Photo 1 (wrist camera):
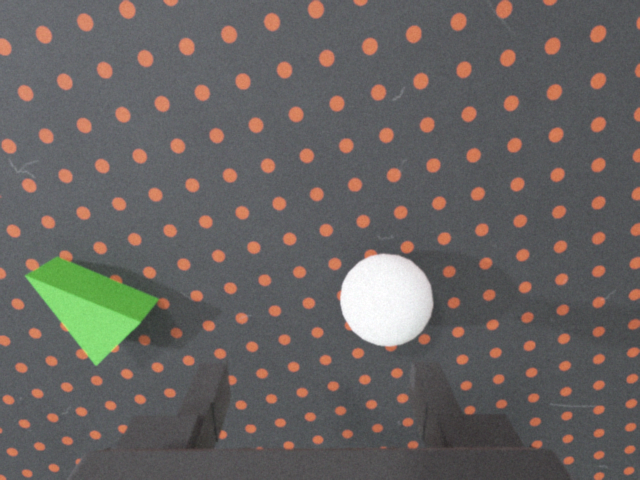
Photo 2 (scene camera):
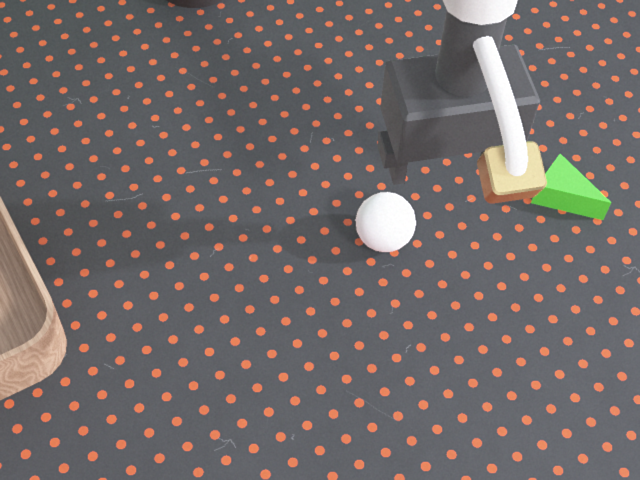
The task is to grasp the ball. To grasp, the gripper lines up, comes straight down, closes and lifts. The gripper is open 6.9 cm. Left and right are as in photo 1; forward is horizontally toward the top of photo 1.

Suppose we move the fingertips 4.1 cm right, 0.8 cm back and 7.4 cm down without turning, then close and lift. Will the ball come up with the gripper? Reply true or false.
true
